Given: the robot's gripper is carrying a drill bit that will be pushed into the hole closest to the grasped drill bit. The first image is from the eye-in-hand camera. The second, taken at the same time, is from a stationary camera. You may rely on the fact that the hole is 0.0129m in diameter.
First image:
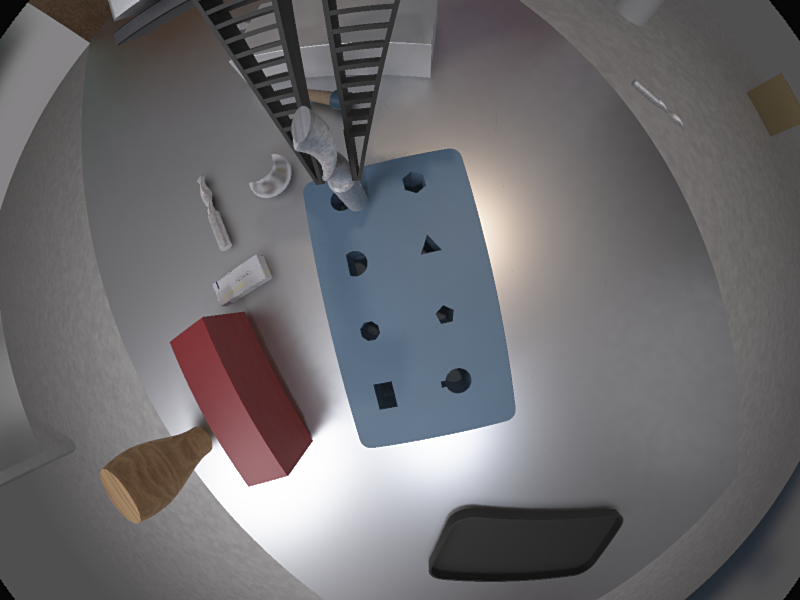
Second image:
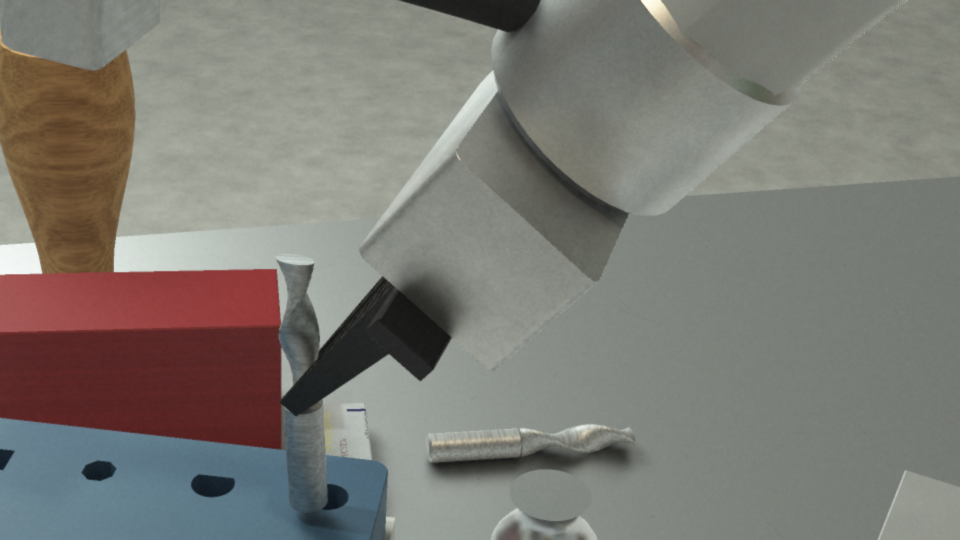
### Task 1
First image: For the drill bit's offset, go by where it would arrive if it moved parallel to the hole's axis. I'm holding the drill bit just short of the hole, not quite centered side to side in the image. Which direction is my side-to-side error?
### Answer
Rightward.
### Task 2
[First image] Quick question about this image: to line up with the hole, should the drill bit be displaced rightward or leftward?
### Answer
It should be displaced leftward.
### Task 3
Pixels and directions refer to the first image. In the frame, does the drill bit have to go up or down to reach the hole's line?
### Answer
It has to go up in the frame.
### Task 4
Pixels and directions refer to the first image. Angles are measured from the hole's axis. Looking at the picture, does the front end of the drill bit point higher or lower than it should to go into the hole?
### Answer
higher
